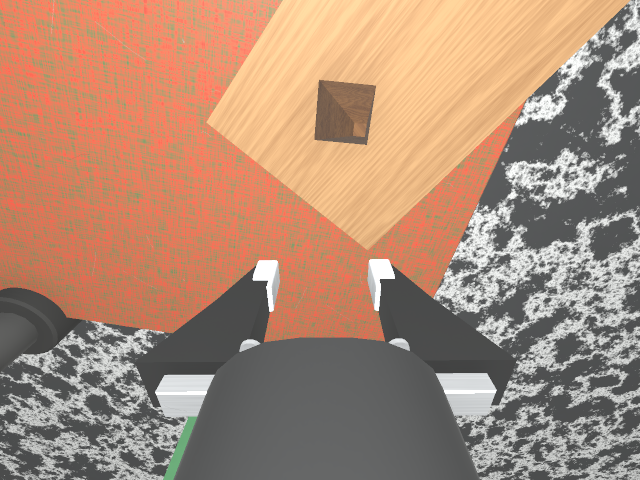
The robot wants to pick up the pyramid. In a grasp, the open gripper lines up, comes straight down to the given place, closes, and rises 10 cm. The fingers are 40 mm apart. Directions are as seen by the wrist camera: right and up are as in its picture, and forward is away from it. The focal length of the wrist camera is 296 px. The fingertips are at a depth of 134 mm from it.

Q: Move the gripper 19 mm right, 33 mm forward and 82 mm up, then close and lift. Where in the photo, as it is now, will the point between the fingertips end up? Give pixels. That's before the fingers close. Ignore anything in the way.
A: [356, 119]

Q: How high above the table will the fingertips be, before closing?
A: 107 mm

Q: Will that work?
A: Yes.

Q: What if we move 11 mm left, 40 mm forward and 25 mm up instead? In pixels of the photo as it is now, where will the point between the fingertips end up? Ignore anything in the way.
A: [303, 221]

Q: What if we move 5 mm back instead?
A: [323, 272]

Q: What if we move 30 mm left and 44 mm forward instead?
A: [271, 263]

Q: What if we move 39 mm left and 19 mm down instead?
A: [236, 312]

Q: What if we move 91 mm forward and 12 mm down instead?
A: [322, 274]

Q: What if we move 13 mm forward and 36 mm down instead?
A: [323, 341]

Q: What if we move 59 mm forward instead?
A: [322, 261]

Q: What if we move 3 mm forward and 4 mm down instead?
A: [323, 278]
